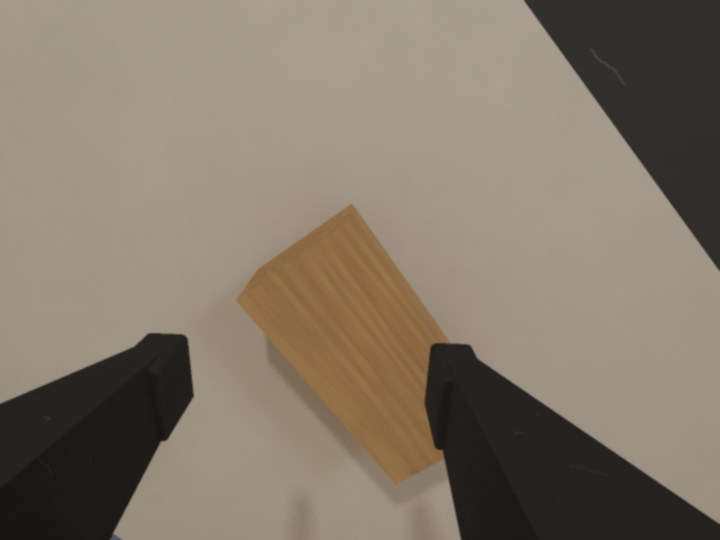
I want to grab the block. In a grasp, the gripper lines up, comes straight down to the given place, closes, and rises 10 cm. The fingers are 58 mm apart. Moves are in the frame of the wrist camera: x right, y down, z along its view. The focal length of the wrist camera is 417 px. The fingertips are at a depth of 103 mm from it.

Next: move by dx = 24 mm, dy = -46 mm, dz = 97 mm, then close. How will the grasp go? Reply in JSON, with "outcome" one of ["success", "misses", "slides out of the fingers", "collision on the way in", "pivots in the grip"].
{"outcome": "collision on the way in"}

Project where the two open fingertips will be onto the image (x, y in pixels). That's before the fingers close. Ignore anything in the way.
(323, 224) and (443, 229)

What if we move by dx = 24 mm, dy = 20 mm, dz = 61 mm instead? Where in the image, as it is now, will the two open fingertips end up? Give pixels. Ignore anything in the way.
(316, 382) and (463, 387)

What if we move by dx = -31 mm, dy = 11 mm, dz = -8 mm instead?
(39, 425) and (294, 433)

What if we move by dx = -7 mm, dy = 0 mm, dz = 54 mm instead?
(232, 333) and (386, 338)

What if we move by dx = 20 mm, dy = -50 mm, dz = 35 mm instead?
(295, 189) and (471, 196)

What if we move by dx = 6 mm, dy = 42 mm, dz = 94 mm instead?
(285, 409) and (407, 413)

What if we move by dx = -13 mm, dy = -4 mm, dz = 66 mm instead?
(226, 318) and (369, 323)

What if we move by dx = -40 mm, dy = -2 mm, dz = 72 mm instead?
(166, 322) and (304, 327)

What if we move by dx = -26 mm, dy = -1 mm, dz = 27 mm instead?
(144, 343) and (330, 350)
